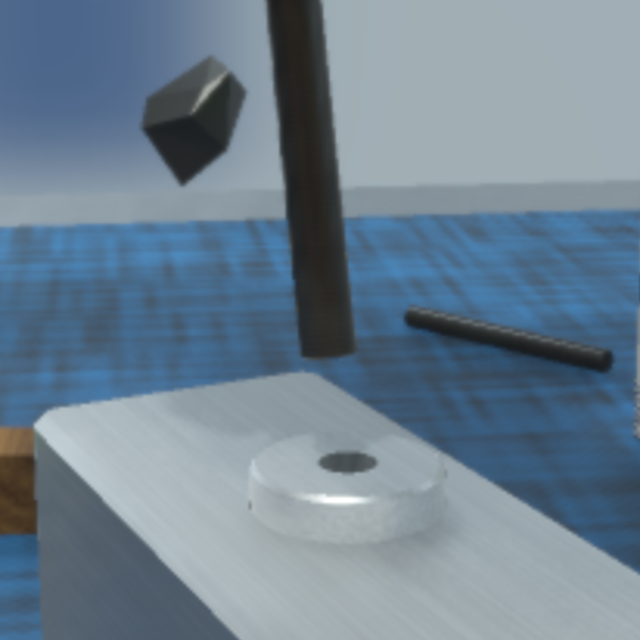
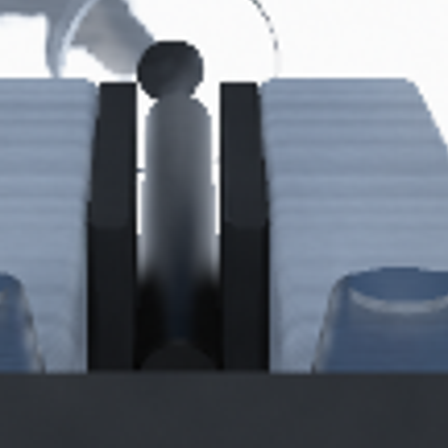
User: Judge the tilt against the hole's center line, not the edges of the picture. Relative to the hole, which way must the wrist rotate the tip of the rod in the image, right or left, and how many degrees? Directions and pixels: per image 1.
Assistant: Left, 6 degrees
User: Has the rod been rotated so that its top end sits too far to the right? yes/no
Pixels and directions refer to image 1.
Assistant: no
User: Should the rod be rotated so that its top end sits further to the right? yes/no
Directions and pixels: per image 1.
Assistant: yes
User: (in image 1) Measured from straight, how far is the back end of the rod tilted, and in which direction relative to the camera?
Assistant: 10°, away from the camera
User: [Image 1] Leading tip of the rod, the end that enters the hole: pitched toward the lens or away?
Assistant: Toward the lens
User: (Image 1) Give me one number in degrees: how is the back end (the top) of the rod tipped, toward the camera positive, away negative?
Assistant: -10°
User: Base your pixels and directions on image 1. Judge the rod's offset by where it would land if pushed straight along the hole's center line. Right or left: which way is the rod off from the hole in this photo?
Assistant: It's off to the left.
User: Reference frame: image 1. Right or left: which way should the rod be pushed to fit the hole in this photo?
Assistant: It should be pushed to the right.
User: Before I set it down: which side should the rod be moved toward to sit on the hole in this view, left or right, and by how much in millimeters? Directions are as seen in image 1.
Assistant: Right, 1.6 millimeters
